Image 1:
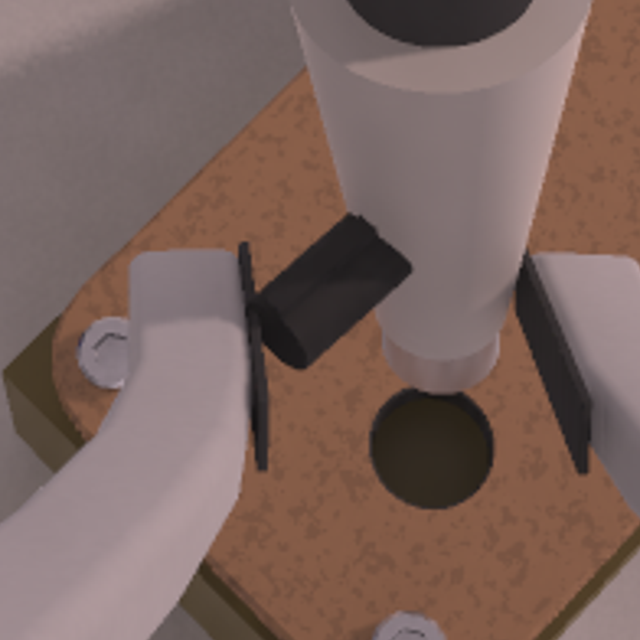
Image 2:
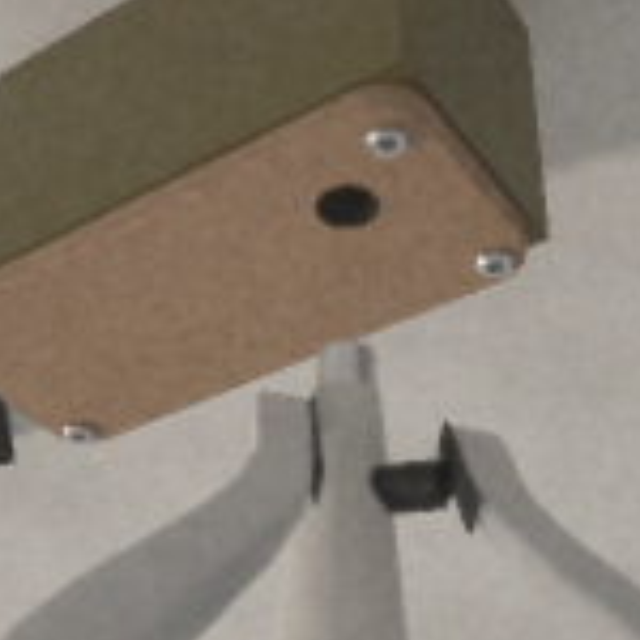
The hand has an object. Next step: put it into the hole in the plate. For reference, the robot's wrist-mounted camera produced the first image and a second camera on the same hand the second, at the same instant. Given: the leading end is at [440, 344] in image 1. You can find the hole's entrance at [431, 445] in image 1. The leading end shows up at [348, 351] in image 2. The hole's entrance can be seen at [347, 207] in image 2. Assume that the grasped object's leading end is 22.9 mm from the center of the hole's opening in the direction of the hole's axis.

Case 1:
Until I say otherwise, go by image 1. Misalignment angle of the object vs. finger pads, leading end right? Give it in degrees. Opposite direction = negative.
6
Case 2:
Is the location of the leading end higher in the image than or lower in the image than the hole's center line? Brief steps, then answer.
Leading end at [440, 344], hole at [431, 445]
Gap along the axis ≈ 22.9 mm
Pushed straight in, it lands at [431, 412]
Its miss has a component of 33.0 px up in the image
Scale that way ≈ 14.01 px/mm
Offset = 33.0 / 14.01 = 2.4 mm
Final answer: higher
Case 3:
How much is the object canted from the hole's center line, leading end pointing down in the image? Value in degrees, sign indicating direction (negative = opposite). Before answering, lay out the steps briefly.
Leading end at [440, 344]
30 mm back along its center line: [439, 65]
If it were straight, that would be at [457, 223]
The difference has a component of 165.9 px up in the image
At about 17.71 px/mm, that's 165.9 / 17.71 = 9.4 mm
Its tail end leans asin(9.4 / 30) = 18° that way, so its leading end points down in the image
Final answer: 18
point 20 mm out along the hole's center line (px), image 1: [439, 390]
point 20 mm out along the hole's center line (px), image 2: [352, 321]
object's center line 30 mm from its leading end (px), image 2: [342, 594]
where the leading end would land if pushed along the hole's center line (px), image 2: [343, 218]
